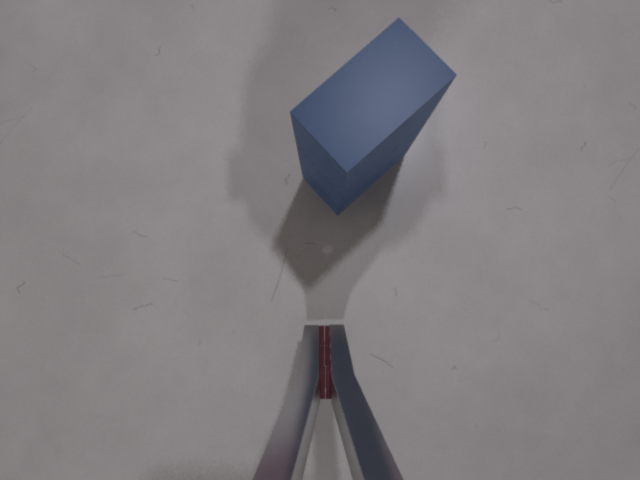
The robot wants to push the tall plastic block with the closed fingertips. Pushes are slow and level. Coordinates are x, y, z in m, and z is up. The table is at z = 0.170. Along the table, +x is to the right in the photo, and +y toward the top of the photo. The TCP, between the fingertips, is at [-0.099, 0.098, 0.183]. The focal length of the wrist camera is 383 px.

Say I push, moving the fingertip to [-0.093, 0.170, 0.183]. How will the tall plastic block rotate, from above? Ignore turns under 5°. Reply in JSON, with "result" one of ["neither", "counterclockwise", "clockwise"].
{"result": "clockwise"}

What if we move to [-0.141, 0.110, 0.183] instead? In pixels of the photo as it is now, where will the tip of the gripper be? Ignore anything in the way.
[222, 305]
